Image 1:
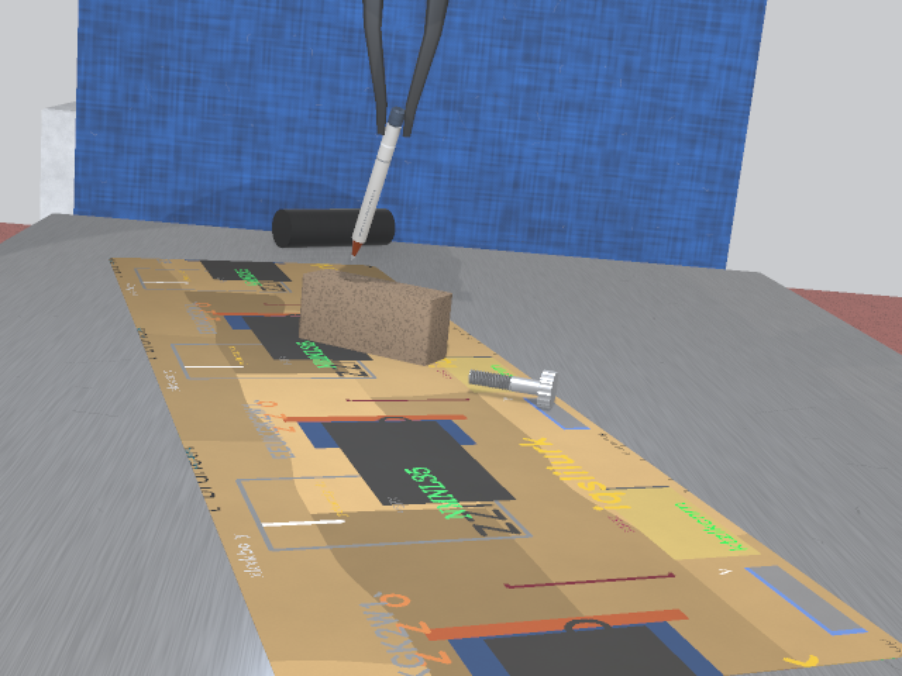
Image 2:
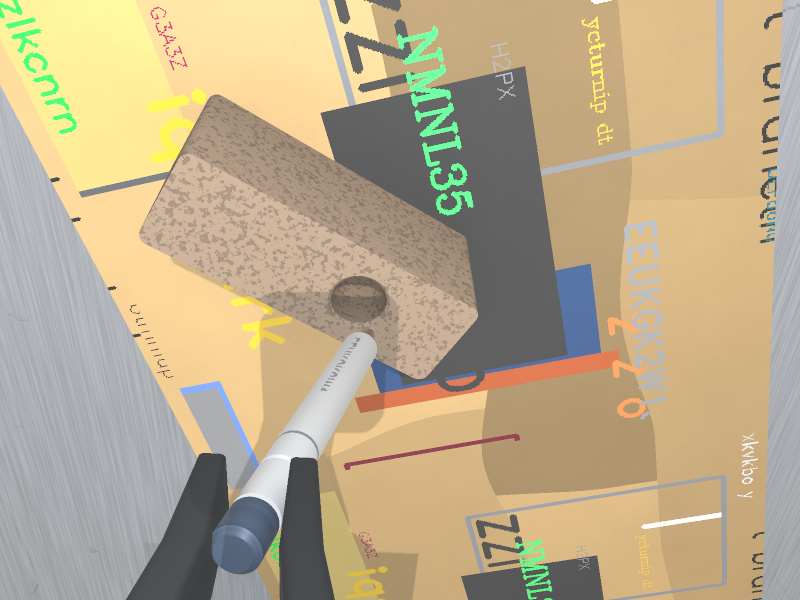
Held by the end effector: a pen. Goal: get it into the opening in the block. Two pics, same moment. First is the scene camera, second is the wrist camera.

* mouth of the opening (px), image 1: (357, 279)
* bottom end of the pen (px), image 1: (352, 260)
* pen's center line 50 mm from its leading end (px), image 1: (376, 182)
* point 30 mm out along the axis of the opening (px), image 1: (361, 228)
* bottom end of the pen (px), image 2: (372, 328)
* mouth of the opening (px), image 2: (358, 302)
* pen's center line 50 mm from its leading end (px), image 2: (318, 415)
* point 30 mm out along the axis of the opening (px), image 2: (354, 377)
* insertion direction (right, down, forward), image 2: [-0.01, -0.57, 0.82]
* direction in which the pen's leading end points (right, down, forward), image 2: [0.17, -0.30, 0.94]
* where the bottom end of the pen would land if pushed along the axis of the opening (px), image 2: (373, 302)
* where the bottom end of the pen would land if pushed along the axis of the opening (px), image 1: (350, 279)
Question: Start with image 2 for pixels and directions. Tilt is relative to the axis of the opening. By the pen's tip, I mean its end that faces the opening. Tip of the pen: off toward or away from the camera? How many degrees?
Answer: Away, 17°
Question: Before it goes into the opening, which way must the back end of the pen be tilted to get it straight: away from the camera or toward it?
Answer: The back end must be tilted 17° away from the camera.
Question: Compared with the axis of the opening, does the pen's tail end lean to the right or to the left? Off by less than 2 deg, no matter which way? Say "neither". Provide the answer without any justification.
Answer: left
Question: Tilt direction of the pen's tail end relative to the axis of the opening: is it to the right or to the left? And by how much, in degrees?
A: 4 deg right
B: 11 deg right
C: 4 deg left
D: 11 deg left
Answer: D
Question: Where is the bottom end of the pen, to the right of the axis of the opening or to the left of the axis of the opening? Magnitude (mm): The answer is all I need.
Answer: right, 3.7 mm
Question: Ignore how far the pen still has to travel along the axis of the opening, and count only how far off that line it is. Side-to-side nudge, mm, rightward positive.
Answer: -3.7 mm
